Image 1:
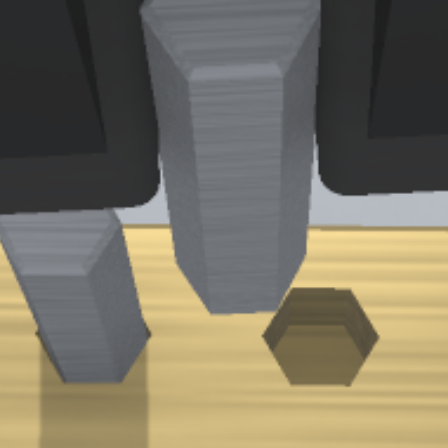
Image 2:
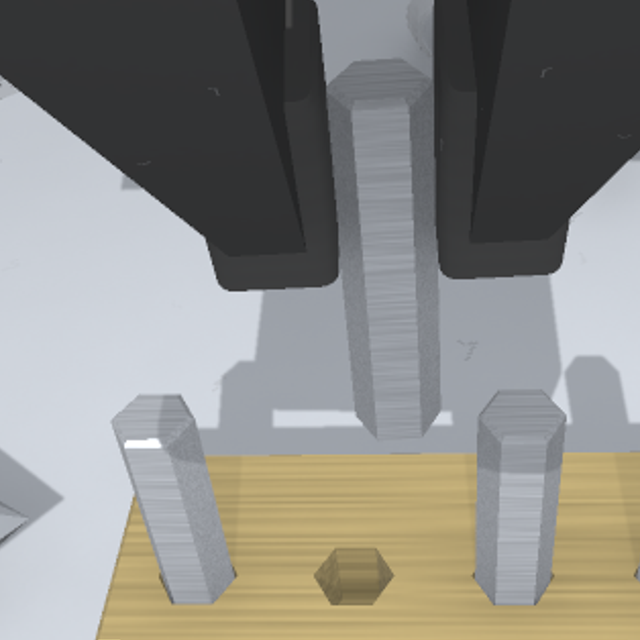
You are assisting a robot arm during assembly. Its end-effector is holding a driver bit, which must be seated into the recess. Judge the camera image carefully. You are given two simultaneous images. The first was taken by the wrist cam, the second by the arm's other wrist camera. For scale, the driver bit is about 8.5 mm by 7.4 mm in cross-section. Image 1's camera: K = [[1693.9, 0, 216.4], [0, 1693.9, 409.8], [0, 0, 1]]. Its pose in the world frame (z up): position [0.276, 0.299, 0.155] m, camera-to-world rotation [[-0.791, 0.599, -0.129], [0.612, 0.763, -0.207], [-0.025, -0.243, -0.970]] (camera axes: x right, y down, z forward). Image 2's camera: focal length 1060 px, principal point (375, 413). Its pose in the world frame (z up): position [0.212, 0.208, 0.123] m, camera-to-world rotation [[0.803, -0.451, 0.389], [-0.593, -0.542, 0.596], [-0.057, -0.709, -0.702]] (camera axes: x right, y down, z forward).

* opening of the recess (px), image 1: (320, 336)
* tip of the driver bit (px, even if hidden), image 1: (240, 262)
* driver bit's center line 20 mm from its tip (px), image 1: (236, 142)
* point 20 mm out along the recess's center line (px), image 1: (330, 252)
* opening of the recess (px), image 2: (353, 575)
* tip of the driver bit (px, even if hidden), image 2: (398, 416)
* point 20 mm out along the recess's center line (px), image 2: (339, 456)
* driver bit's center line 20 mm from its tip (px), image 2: (388, 253)
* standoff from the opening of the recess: 24 mm
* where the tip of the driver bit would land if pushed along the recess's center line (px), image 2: (407, 561)
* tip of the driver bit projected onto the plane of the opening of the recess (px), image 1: (244, 359)

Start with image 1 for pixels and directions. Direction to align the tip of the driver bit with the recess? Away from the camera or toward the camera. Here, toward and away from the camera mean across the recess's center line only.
away

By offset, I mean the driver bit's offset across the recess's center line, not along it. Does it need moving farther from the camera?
Yes.

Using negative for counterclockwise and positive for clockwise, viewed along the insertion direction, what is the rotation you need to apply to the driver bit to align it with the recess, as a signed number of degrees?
+4°

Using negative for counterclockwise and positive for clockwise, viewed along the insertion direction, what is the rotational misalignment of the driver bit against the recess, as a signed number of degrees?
-4°
